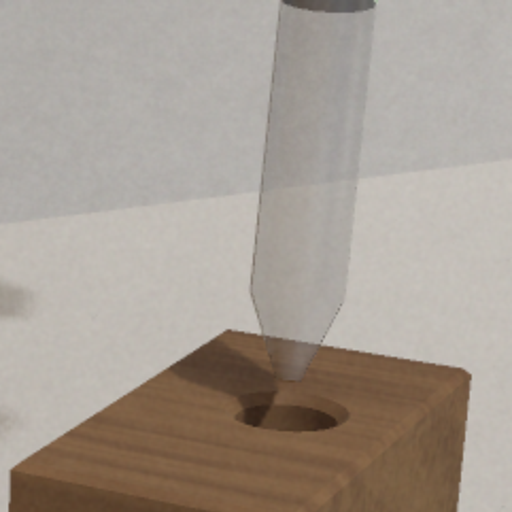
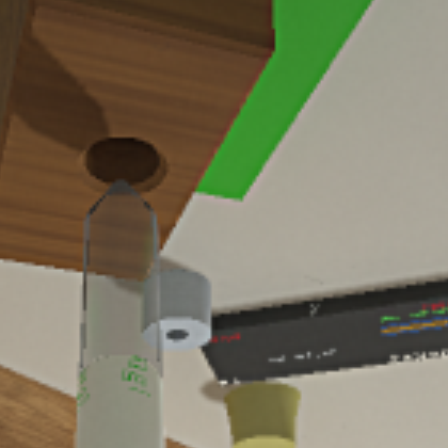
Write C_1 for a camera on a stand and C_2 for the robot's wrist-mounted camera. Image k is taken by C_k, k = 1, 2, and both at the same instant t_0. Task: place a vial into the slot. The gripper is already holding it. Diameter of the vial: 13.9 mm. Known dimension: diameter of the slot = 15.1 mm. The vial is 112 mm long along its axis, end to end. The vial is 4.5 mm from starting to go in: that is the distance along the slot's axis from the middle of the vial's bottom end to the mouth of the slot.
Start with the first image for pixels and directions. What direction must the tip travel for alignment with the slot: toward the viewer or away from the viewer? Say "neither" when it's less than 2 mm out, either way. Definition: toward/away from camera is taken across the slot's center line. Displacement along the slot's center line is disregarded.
neither

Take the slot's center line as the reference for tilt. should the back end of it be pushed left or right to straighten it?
left

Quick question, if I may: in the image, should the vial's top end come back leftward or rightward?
It should come back 2° leftward.

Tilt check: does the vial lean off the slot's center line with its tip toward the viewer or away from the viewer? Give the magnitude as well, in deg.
Toward, 22 degrees

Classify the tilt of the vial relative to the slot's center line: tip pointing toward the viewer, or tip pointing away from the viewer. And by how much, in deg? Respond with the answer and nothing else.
Toward, 22 degrees
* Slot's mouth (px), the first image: [286, 411]
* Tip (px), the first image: [288, 381]
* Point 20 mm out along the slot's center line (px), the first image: [296, 279]
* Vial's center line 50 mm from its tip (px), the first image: [323, 40]
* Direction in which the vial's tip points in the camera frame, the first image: [-0.10, 0.99, 0.00]
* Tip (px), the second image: [121, 187]
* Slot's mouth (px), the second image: [122, 168]
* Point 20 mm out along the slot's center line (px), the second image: [121, 259]
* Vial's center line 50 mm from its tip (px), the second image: [120, 363]
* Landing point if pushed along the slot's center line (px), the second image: [121, 167]
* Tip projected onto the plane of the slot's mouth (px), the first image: [286, 410]

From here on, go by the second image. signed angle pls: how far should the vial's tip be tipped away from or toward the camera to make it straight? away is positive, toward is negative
-22°

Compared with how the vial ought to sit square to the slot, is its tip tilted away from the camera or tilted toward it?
Away from the camera
